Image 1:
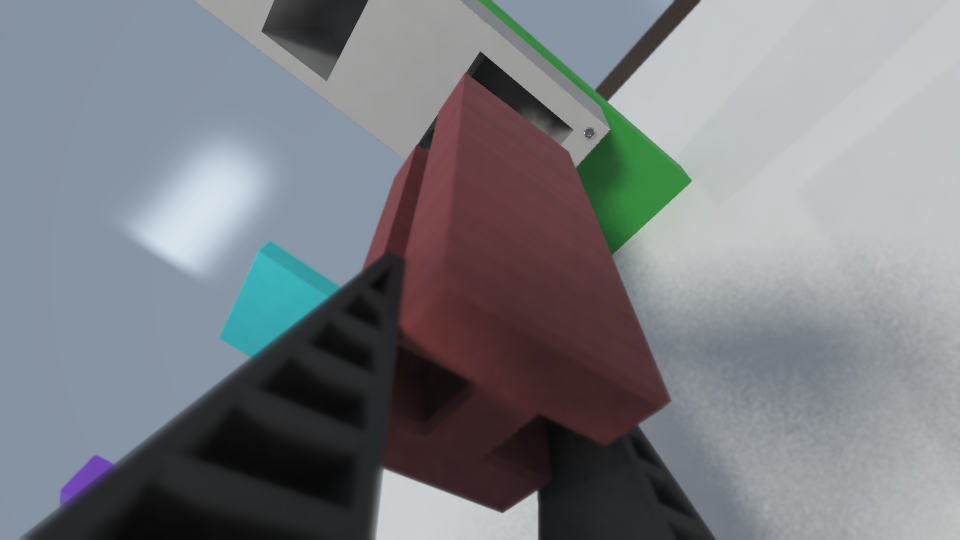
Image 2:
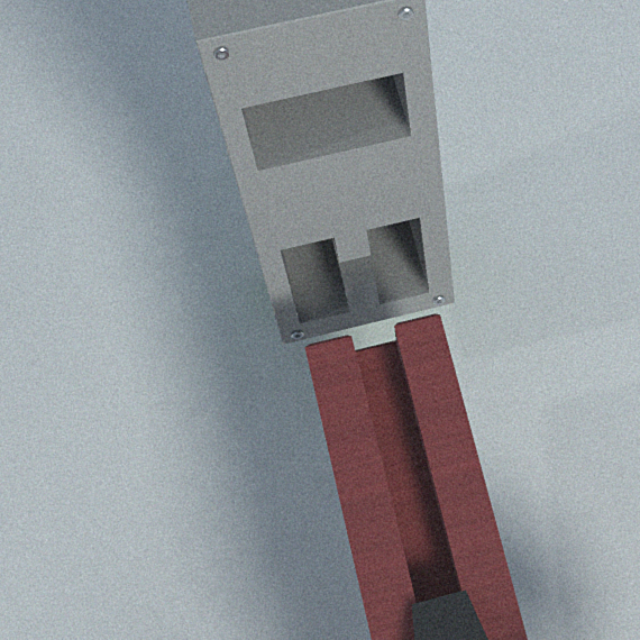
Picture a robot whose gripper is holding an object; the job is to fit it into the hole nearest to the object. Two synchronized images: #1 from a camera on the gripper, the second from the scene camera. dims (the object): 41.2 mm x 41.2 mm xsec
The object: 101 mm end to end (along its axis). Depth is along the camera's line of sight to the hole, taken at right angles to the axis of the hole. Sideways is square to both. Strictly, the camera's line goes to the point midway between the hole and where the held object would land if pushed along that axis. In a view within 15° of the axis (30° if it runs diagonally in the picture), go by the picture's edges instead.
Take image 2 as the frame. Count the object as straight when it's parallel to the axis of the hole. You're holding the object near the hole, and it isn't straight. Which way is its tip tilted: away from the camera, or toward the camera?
toward
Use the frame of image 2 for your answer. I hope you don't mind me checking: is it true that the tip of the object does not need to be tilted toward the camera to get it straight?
Yes
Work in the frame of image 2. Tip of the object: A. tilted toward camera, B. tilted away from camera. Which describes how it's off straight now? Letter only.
A
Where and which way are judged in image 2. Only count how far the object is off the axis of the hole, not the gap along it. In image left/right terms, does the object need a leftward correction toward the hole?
No
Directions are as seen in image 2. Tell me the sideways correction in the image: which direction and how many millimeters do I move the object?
Right, 1 mm
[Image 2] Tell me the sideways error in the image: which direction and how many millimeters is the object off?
Left, 1 mm
